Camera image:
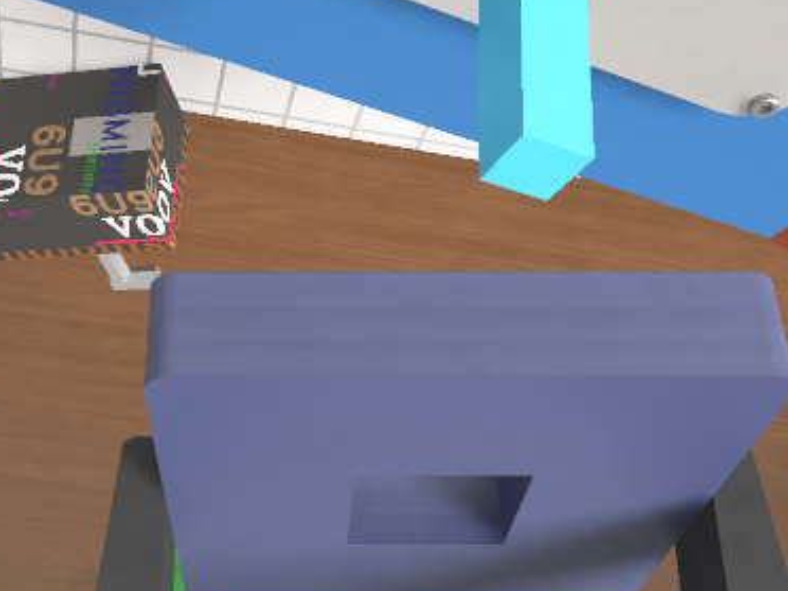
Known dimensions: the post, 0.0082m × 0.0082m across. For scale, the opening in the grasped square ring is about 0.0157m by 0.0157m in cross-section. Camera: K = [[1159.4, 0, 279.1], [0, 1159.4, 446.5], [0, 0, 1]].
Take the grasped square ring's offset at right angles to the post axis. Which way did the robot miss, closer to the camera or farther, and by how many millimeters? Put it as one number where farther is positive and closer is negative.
+4.3 mm
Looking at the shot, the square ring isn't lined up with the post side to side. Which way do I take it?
Right
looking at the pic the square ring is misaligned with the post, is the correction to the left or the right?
to the right
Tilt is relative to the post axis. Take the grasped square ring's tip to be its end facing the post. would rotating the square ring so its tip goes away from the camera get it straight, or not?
no
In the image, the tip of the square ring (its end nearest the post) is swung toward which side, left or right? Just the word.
left
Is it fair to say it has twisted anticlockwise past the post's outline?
Yes
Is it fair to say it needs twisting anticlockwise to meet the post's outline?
No
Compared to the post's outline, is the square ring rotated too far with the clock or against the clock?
against
